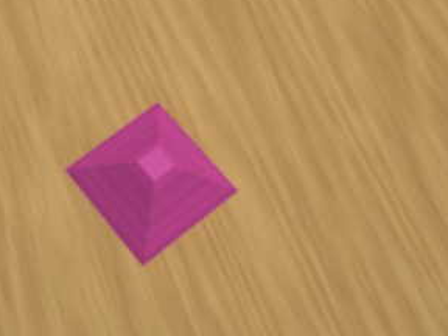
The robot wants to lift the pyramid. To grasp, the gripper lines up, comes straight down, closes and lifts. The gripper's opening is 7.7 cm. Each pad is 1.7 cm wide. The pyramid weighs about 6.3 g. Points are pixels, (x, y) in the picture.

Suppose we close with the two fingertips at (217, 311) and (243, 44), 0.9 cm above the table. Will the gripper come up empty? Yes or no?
Yes
